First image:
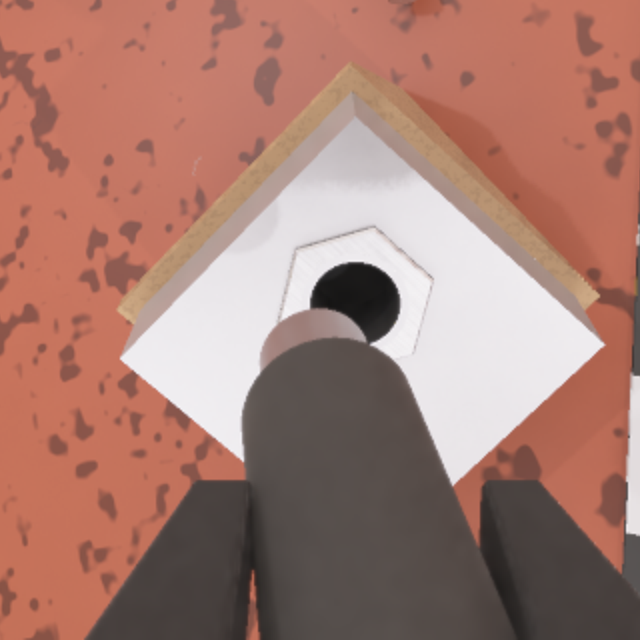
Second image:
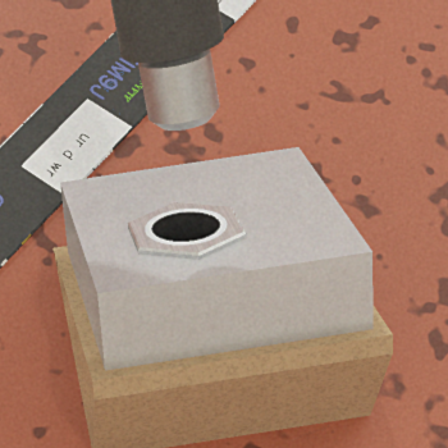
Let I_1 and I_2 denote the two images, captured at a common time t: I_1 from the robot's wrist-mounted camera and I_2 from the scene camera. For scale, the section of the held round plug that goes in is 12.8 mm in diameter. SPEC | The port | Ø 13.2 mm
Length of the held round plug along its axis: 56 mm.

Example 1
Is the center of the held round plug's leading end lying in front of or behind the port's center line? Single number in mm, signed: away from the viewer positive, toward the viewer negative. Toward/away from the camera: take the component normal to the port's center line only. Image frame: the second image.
-8.1
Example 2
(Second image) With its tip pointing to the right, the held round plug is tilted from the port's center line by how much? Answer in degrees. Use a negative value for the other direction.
6.0
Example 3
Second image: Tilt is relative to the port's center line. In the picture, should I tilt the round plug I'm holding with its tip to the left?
Yes
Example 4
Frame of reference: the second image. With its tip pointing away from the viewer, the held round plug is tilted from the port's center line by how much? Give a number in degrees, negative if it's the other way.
-4.9
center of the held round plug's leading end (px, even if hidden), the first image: [312, 351]
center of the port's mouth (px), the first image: [355, 304]
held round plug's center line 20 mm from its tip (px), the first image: [337, 453]
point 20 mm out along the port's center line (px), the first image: [360, 375]
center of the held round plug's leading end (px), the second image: [185, 121]
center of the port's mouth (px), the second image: [185, 226]
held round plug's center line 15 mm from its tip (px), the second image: [171, 40]
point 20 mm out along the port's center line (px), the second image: [179, 129]
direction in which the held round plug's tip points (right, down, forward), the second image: [0.21, 0.90, 0.39]
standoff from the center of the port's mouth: 24.7 mm
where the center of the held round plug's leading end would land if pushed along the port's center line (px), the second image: [193, 245]
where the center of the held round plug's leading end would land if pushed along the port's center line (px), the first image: [314, 266]
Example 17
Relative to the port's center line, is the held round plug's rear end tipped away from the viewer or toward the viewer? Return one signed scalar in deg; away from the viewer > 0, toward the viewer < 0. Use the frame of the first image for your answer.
0.5
